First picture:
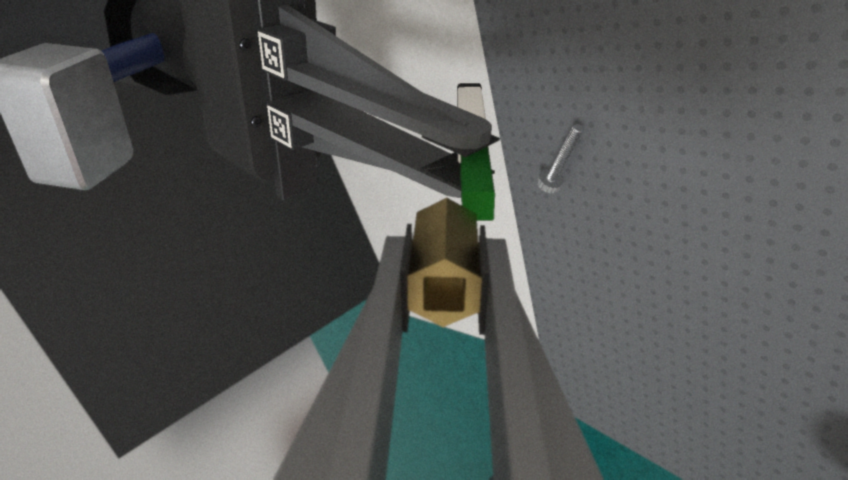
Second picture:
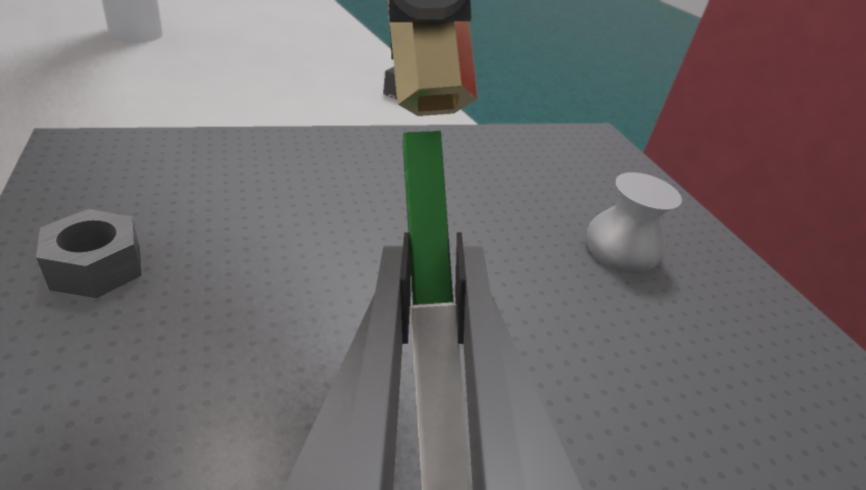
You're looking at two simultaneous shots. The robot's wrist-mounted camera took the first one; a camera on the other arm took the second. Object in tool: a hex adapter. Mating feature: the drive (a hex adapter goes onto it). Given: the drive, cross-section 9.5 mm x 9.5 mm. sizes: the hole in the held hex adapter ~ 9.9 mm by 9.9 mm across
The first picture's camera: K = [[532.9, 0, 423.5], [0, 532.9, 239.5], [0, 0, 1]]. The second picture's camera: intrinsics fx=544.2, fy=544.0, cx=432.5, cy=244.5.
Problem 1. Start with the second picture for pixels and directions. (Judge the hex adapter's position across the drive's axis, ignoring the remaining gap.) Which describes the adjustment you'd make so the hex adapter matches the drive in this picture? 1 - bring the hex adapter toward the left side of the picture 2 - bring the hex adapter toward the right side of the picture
1

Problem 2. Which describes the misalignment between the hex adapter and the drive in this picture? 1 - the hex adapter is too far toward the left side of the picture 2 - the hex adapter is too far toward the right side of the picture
2

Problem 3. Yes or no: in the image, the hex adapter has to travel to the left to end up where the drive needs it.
Yes

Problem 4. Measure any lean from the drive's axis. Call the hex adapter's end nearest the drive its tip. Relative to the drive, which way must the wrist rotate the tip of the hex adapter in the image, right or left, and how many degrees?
Left, 2 degrees

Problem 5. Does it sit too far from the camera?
No.
